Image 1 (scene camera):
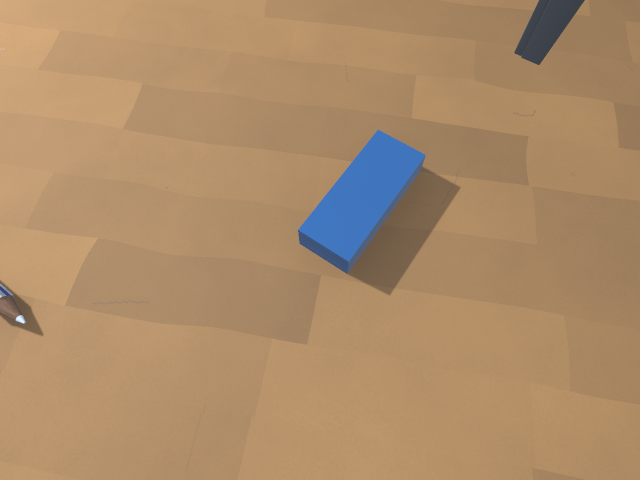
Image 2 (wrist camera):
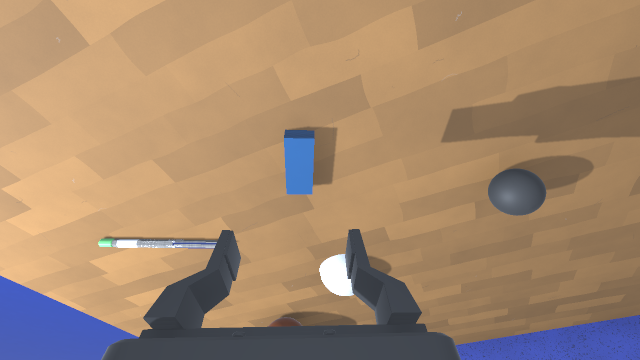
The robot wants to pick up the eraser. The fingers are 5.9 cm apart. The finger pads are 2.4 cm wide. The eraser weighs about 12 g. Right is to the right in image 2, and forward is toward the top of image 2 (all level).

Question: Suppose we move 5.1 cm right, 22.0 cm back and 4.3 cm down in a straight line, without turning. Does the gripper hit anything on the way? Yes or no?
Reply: No
